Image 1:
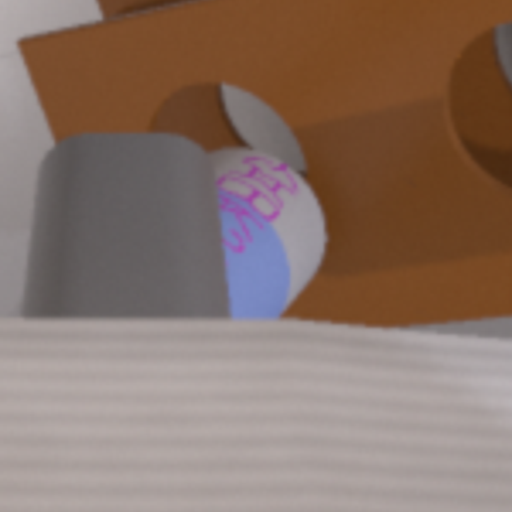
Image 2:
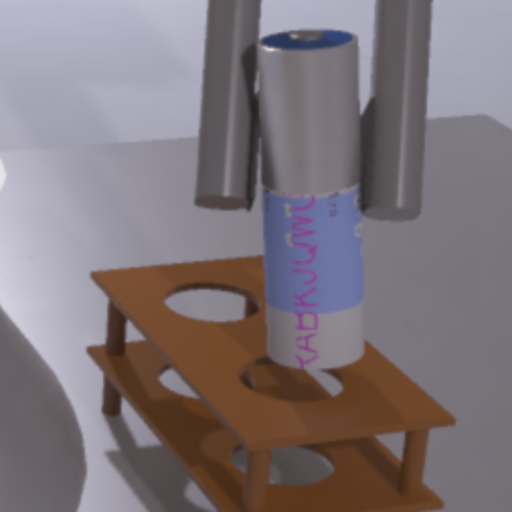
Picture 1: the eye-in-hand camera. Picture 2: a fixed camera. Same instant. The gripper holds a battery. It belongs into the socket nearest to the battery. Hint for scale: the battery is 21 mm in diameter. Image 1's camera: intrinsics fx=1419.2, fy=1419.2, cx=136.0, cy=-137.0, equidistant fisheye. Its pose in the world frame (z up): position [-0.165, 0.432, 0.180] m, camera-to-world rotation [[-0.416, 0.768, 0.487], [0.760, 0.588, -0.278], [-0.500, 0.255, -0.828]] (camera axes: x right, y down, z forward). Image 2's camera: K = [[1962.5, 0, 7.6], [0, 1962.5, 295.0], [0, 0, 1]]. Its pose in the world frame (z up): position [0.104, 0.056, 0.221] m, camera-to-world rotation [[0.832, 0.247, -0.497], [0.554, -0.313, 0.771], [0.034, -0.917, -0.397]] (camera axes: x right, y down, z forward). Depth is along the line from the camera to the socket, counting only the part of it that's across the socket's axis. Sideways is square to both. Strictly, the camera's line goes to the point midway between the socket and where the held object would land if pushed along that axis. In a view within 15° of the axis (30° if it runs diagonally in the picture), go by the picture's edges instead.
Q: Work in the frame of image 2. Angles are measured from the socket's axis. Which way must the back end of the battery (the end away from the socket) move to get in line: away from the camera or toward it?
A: Toward it
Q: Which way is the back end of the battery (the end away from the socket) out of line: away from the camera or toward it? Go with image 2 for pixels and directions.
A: Away from the camera
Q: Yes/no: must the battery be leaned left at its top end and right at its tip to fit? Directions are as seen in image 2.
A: no
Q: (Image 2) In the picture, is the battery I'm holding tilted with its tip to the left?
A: No
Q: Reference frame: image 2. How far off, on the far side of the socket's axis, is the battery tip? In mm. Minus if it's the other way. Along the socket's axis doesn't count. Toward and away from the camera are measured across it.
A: 5.8
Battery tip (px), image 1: (247, 225)
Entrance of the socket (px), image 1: (224, 165)
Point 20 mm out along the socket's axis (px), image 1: (147, 237)
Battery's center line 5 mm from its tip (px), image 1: (232, 240)
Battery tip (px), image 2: (315, 353)
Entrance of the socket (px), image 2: (291, 378)
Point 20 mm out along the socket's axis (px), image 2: (299, 294)
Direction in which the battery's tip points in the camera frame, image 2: [0.08, 0.94, 0.33]
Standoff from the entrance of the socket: 4.0 mm
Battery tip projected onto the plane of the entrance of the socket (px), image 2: (314, 369)
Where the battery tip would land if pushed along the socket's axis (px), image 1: (261, 210)
